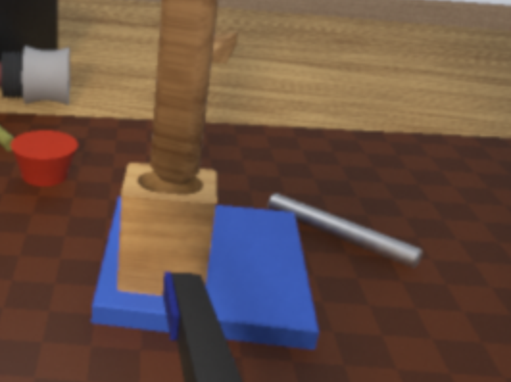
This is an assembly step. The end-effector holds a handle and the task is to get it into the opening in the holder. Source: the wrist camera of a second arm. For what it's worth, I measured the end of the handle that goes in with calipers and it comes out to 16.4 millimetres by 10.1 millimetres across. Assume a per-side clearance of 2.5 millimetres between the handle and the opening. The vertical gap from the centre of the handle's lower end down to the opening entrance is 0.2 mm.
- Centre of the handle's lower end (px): (173, 179)
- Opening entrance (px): (170, 182)
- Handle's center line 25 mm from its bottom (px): (180, 107)
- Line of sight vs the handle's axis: 62°
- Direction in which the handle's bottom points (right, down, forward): [-0.01, 0.87, 0.49]
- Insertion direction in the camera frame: [-0.01, 0.87, 0.49]
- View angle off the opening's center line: 62°
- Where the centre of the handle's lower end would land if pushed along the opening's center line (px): (173, 179)
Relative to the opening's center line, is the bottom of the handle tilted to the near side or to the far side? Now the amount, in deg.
0°
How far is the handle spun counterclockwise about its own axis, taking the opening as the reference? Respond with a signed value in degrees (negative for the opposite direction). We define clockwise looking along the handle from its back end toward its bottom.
-19
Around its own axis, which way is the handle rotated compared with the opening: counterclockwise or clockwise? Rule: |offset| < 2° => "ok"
Clockwise
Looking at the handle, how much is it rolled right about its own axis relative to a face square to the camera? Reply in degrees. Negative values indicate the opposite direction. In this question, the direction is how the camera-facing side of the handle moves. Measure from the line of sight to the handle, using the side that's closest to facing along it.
-19
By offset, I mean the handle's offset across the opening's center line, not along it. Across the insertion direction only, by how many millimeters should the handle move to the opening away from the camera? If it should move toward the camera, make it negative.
-2.3 mm
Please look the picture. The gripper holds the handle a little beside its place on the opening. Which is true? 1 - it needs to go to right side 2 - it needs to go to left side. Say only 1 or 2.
2
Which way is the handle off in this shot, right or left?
It's off to the right.
